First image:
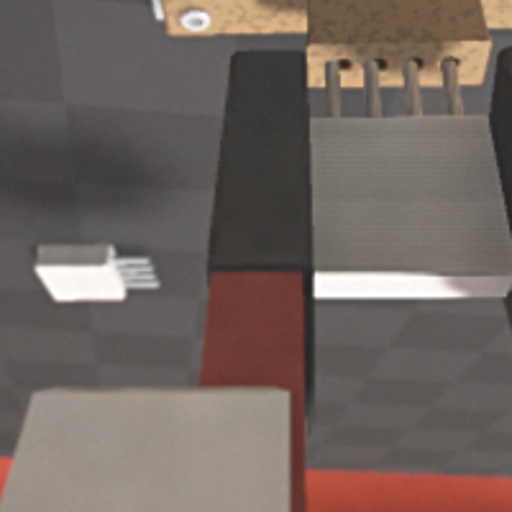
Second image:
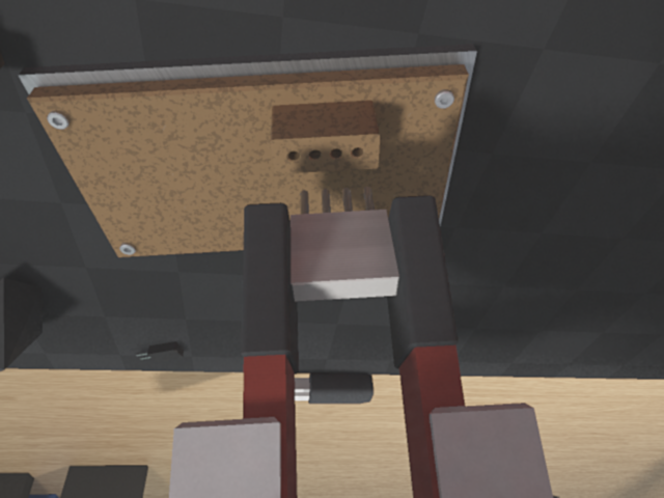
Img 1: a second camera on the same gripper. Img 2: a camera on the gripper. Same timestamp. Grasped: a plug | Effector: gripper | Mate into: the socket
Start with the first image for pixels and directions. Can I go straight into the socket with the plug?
No. Move the plug 1 mm right and 7 mm farther from the camera. Then push it straight in.
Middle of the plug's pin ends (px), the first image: (389, 64)
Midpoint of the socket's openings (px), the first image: (396, 65)
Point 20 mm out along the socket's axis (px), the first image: (411, 192)
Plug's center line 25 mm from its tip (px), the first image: (408, 246)
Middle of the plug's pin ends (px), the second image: (335, 191)
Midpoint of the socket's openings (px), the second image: (325, 154)
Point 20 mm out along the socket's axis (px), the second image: (329, 214)
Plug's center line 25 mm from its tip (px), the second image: (343, 272)
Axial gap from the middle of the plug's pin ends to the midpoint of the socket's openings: 5 mm
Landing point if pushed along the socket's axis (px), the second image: (334, 177)
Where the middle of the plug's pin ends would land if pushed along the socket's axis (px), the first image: (386, 34)
